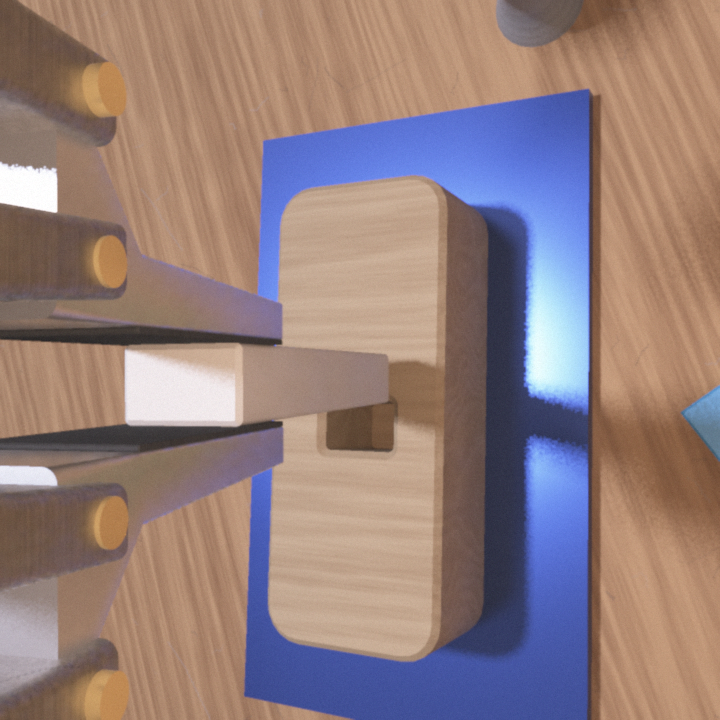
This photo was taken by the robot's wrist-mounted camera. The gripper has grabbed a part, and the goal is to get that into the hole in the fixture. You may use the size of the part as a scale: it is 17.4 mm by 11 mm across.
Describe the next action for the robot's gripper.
Tilt the part's tail end 3° up in the image and 12° away from the camera, pivoting on its leading end. Shift the part 11 mm down in the image and 3 mm away from the camera. Then guide it straight in.

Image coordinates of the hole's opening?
(356, 426)

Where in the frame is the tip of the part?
(352, 378)

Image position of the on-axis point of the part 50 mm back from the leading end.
(271, 381)

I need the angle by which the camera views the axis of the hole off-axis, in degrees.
28°

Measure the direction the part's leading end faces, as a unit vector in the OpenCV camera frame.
[0.27, 0.02, 0.96]

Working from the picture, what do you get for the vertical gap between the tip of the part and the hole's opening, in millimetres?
9 mm

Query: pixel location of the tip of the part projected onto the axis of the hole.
(337, 425)

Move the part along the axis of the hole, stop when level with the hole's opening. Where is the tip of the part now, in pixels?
(370, 380)
